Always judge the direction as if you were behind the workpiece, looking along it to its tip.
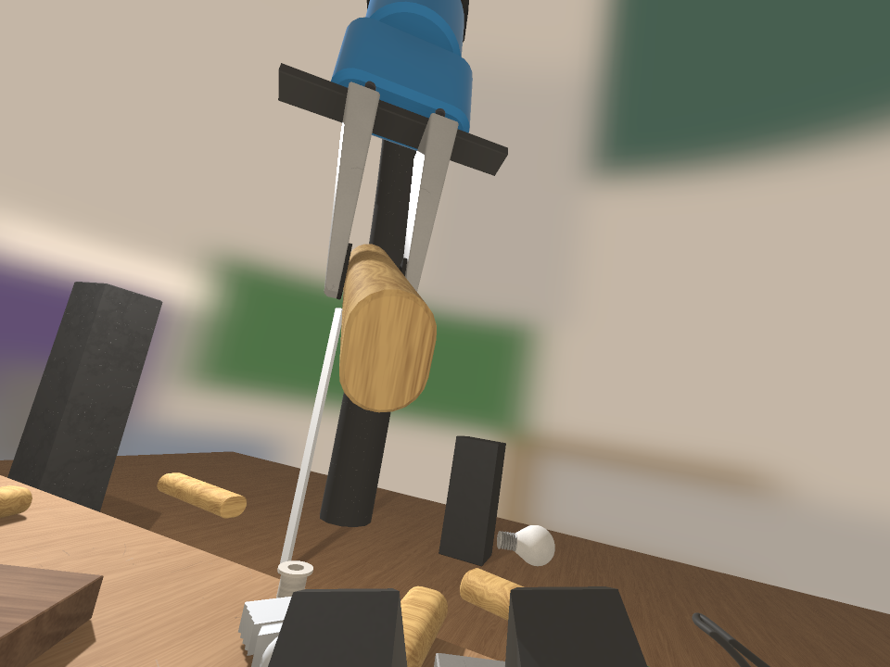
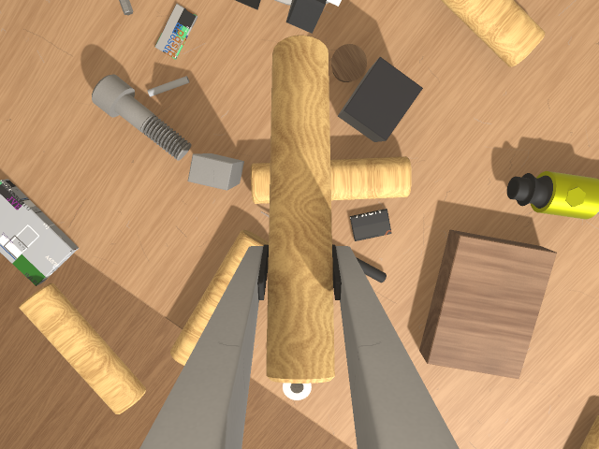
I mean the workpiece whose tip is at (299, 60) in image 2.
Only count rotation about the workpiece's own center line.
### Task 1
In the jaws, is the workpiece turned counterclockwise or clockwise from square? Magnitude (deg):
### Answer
Clockwise, 5°
